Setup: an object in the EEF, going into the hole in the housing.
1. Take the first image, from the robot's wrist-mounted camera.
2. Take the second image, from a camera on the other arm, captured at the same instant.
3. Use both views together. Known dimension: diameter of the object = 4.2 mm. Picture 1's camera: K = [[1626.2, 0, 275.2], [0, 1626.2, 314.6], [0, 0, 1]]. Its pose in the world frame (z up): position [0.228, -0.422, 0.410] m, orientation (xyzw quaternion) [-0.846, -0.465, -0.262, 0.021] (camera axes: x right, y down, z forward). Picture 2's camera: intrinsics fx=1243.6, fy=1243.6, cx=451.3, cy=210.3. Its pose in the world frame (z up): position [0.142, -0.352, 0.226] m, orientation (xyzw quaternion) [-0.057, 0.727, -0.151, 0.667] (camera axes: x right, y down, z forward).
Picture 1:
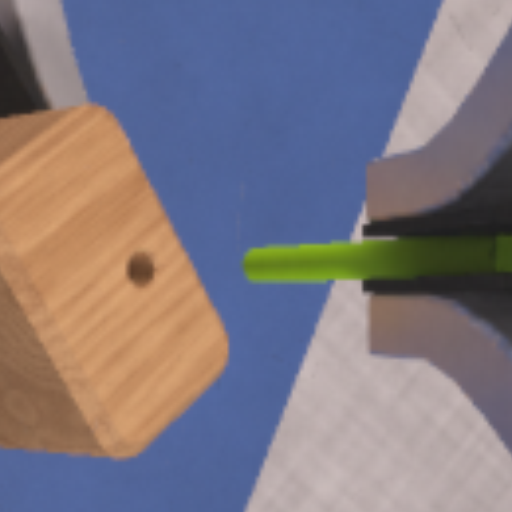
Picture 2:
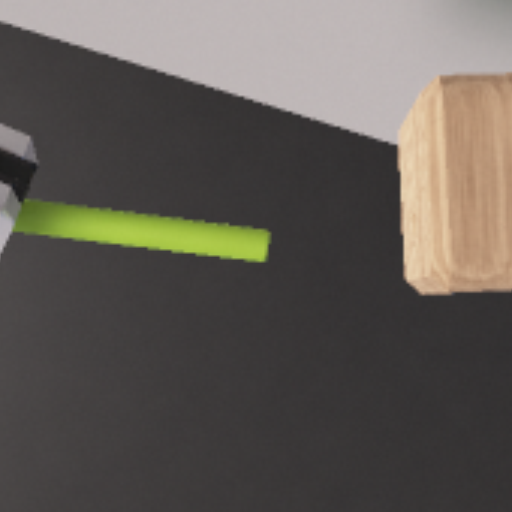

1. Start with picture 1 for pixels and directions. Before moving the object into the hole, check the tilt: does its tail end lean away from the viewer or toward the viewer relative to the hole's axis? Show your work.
Tip at [256, 265]
30 mm back along its center line: [405, 258]
If it were straight, that would be at [445, 256]
The difference has a component of 35.8 px toward the viewer
At about 6.13 px/mm, that's 35.8 / 6.13 = 5.8 mm
Its tail end leans asin(5.8 / 30) = 11° that way, so its tip points away from the viewer
So: toward
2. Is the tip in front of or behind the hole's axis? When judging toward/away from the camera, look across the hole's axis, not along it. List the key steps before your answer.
Picture 1: tip at [256, 265], hole at [143, 269]
Picture 2: tip at [267, 246], hole at [413, 227]
Let g be the gap along the axis, d the offset away from picture 1's camera, and s the offset downward in picture 1
s ≈ 0.1 mm
In picture 1 it looks 13.7 mm out along the axis: 0.63 g + 0.77 d = 13.7
In picture 2 it looks 19.3 mm out along the axis: 1.0 g + 0.04 d + 0.08 s = 19.3
Solving: g = 19.2 mm, d = 2.1 mm
So: behind
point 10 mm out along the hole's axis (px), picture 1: [194, 267]
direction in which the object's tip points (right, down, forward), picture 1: [-0.54, 0.00, 0.84]
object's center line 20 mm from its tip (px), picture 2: [111, 226]
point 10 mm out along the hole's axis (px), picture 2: [338, 230]
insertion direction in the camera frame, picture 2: [0.99, -0.04, 0.12]
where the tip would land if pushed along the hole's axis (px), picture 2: [413, 239]
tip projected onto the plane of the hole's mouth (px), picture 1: [154, 269]
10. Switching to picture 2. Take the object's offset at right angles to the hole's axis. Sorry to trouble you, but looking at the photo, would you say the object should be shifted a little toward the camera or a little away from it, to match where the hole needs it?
toward
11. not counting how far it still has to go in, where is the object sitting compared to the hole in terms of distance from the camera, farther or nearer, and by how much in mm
farther, 0.9 mm
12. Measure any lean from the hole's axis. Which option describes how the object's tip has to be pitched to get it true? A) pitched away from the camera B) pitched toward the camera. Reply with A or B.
B
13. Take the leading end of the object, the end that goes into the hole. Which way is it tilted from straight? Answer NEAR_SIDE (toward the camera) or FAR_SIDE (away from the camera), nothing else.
FAR_SIDE
